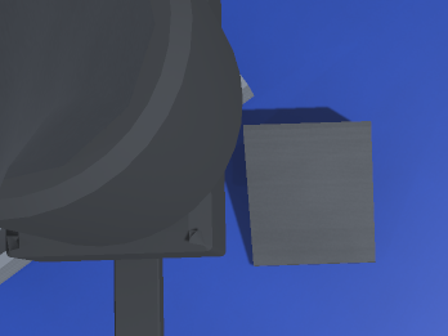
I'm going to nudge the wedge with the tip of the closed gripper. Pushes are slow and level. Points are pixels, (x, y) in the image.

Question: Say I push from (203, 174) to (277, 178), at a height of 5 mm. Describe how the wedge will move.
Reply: It slides along with almost no turn.
